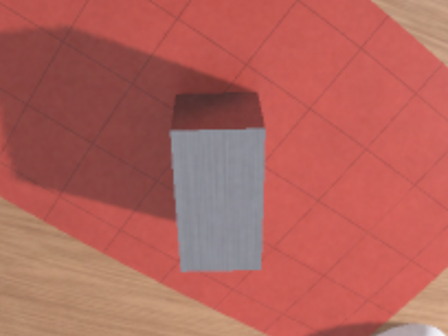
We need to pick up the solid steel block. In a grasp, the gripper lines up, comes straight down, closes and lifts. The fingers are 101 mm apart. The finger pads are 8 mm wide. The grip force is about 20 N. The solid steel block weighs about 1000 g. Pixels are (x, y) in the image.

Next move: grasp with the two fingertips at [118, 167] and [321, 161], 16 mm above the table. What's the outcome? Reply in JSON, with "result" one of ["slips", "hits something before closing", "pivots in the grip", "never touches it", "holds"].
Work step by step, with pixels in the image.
Way in: clear.
The fingers overlap it by 25 mm from their tips.
Width at the pads: 40 mm
Once gripped, the pads press on it head-on.
Weight: about 1000 g
Center of mass: [218, 183], 8 mm horizontally from the middle of where it's gripped
The pads can hold that.
Answer: {"result": "holds"}
